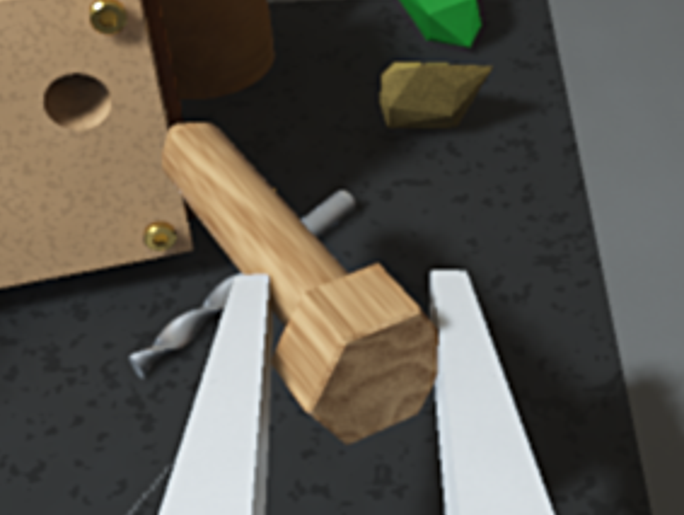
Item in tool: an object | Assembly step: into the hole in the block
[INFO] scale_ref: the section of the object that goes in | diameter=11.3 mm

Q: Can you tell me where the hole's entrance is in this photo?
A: (77, 101)
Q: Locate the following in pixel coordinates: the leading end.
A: (177, 134)
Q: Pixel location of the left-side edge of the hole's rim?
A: (43, 105)
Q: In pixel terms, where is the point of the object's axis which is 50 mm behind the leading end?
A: (321, 306)
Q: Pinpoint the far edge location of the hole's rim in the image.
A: (81, 129)
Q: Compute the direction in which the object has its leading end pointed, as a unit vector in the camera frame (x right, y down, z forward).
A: [-0.50, -0.53, 0.68]
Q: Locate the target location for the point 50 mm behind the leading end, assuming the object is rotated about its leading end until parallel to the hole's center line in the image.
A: (214, 341)
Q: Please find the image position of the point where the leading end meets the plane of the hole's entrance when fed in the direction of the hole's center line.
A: (169, 86)
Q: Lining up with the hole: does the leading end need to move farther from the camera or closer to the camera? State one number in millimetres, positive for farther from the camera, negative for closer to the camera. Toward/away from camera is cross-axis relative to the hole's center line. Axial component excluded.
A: +1.3
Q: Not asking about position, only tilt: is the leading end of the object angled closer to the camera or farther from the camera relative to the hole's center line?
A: farther
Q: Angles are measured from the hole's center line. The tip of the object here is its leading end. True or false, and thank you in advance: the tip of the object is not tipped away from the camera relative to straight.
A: False
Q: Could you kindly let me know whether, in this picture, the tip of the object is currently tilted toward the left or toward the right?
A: The tip is tilted toward the left.
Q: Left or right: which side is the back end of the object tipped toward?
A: Right
